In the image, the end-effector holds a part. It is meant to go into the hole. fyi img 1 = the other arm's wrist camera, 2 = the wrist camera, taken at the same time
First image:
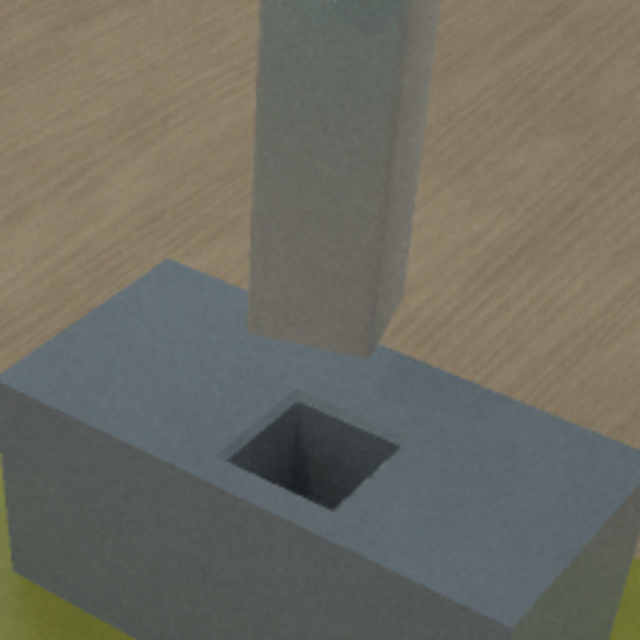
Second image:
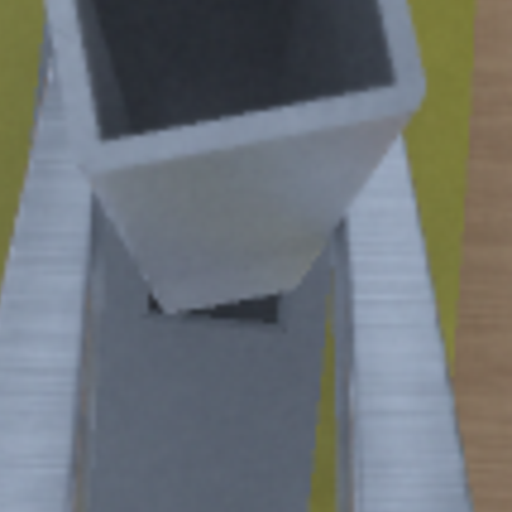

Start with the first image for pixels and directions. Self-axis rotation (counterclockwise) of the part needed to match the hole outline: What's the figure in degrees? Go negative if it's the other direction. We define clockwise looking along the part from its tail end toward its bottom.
-16
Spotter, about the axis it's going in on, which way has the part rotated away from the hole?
Counterclockwise
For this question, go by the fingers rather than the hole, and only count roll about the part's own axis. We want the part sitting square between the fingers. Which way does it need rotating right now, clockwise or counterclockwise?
It needs rotating clockwise, by 11°.
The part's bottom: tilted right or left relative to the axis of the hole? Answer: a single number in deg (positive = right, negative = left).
0
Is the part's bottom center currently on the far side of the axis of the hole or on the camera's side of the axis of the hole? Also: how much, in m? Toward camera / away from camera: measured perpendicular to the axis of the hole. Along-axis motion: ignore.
Far side, 0.0003 m
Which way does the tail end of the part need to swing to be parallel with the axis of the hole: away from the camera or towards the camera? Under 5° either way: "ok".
ok
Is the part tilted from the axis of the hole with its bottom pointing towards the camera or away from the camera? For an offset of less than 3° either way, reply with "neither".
neither
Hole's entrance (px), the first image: (314, 447)
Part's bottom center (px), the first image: (326, 311)
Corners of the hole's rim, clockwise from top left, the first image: (225, 455), (298, 395), (402, 440), (332, 505)
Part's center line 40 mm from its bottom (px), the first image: (347, 57)
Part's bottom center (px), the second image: (218, 232)
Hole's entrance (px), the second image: (219, 251)
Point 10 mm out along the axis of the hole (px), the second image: (219, 244)
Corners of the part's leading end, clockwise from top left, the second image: (136, 177), (273, 150), (300, 288), (162, 315)
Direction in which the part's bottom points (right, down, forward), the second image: [0.09, 0.19, 0.98]
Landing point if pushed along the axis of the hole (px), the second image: (218, 251)
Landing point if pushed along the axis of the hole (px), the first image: (314, 446)
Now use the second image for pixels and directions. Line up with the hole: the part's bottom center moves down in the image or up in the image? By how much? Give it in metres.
Up, 0.0001 m
